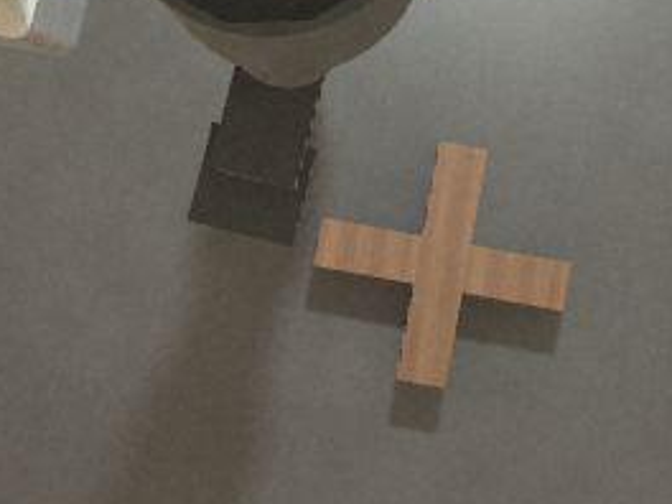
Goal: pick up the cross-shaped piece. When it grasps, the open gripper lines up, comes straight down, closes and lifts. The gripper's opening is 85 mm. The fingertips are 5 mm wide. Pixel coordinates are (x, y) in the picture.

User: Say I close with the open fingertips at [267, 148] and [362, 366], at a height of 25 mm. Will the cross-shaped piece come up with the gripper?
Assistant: No.
